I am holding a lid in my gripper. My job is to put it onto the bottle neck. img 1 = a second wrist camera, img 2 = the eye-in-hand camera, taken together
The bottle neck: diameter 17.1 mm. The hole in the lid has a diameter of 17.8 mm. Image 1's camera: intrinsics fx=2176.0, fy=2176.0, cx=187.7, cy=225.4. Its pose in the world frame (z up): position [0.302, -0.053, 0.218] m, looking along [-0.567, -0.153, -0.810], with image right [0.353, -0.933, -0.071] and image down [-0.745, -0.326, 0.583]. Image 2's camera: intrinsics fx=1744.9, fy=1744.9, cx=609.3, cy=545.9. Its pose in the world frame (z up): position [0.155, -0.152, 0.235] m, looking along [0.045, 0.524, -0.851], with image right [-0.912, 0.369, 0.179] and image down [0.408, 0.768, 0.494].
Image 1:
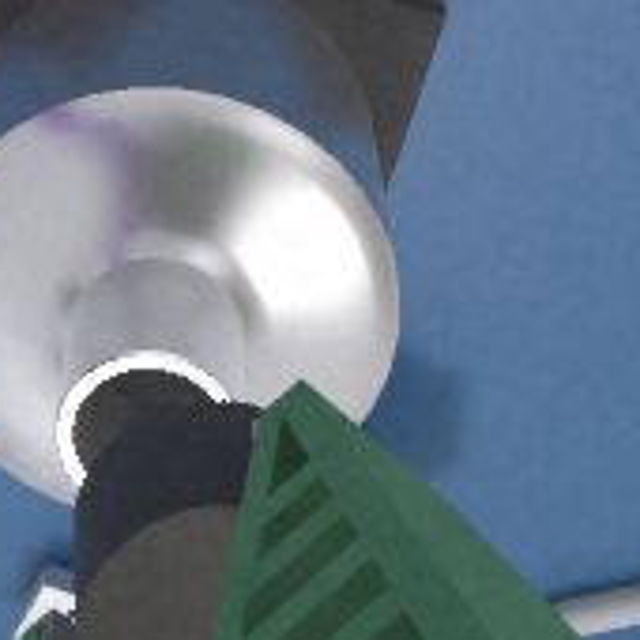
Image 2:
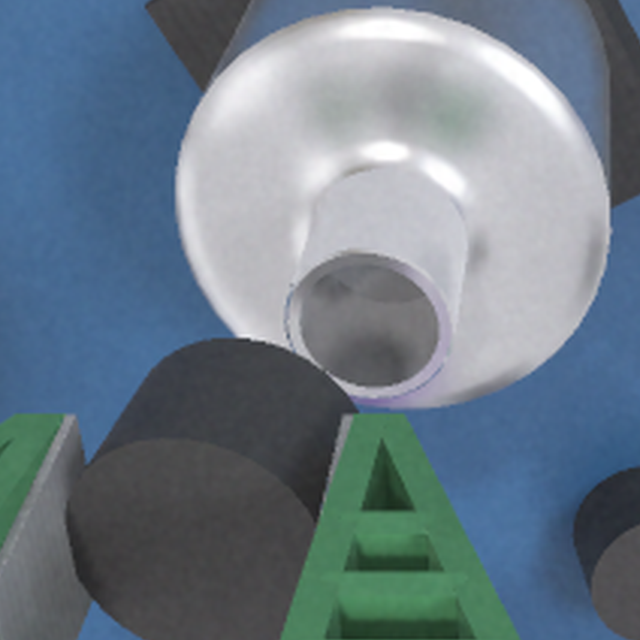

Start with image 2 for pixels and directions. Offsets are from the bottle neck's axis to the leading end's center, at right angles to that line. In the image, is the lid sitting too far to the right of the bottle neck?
No

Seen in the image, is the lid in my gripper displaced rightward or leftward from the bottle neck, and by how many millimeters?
Leftward, 8 mm

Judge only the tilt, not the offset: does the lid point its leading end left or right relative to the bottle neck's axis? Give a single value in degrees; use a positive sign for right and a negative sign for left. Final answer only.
5.8

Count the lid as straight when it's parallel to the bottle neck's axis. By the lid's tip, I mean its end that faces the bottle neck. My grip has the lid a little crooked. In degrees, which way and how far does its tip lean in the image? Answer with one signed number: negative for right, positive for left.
-5.8°

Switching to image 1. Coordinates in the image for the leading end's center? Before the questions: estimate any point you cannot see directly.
(210, 523)

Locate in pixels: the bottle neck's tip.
(149, 436)

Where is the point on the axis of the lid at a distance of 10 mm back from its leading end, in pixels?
(220, 587)

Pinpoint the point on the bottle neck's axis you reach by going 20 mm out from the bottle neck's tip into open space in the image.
(140, 559)

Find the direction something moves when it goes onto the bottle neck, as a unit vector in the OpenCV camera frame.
[0.02, -0.41, 0.91]

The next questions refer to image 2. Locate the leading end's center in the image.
(252, 444)

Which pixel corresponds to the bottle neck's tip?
(369, 327)

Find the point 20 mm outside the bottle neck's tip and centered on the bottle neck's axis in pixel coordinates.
(344, 432)

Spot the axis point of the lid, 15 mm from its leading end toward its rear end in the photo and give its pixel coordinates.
(203, 538)

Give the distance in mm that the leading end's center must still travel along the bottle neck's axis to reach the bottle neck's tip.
23 mm

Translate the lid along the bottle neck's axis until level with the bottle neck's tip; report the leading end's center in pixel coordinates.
(290, 322)

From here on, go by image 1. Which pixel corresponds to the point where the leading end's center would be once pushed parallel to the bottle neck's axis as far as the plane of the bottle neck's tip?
(212, 384)

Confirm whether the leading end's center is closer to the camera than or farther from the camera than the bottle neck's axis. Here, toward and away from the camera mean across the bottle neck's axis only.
Closer

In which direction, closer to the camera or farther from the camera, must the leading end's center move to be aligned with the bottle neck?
Farther
